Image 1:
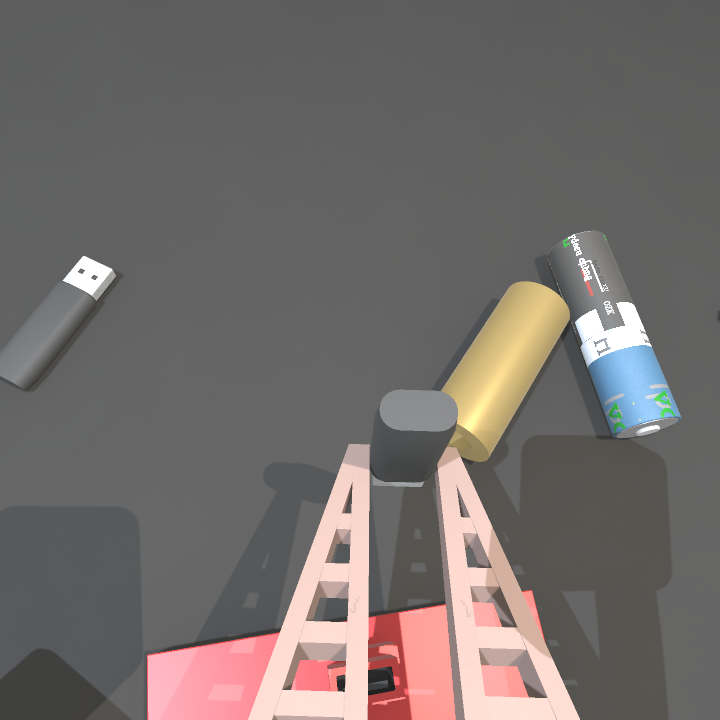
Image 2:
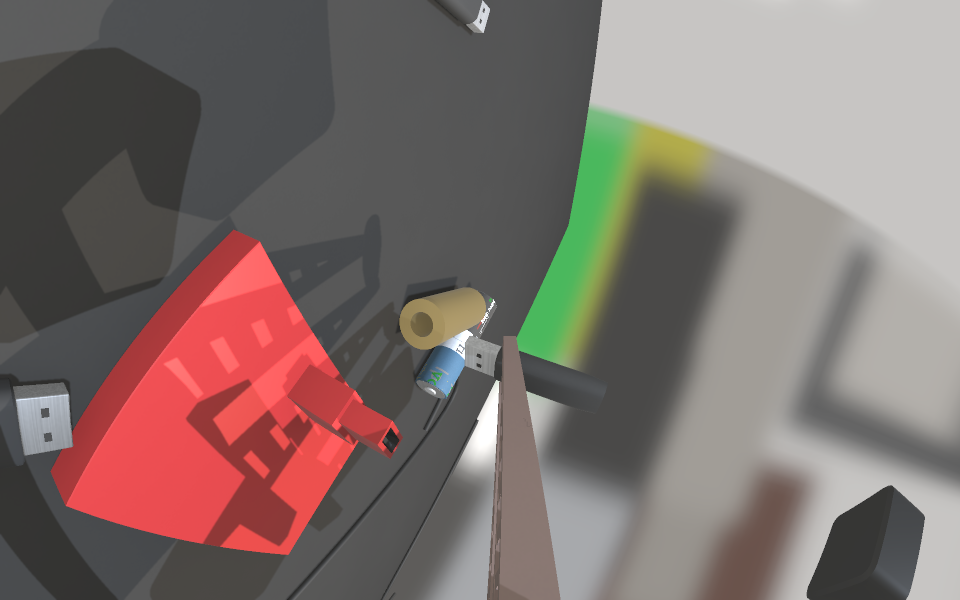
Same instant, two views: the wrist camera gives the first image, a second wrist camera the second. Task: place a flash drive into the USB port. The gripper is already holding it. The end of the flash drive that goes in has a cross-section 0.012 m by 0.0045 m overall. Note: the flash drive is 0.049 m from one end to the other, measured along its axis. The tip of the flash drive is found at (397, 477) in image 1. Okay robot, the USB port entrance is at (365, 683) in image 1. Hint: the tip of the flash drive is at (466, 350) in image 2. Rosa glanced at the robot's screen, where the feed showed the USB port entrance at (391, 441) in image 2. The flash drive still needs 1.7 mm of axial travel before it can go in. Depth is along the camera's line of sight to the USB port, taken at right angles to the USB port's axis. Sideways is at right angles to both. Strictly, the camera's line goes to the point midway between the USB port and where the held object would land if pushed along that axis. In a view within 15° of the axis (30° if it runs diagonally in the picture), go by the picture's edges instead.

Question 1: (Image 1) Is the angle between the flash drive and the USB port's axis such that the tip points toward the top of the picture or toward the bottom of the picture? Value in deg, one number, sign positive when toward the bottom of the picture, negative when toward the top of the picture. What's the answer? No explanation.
0
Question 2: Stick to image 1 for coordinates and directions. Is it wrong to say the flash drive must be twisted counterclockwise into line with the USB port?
No
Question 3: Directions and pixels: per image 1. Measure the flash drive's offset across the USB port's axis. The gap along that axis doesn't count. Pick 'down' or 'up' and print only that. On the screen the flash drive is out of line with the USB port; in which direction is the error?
up
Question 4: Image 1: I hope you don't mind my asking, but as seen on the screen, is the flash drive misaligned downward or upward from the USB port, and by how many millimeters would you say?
Upward, 44.0 mm
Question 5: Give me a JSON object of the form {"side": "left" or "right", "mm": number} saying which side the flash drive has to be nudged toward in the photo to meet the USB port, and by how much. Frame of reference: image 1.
{"side": "left", "mm": 7.7}
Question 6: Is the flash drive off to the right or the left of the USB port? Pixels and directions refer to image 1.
It's off to the right.
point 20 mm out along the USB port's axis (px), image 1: (374, 693)
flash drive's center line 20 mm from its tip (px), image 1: (404, 455)
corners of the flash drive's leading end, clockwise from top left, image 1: (372, 467), (421, 468), (422, 487), (372, 485)
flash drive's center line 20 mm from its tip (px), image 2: (520, 370)
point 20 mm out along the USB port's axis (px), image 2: (455, 473)
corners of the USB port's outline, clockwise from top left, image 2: (390, 427), (399, 440), (391, 453), (381, 441)
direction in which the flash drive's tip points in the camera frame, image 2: [-0.91, -0.30, 0.30]
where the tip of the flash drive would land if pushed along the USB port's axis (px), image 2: (462, 348)
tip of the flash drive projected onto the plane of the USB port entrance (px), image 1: (396, 478)
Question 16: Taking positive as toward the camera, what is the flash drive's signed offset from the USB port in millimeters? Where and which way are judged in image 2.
-27.0 mm
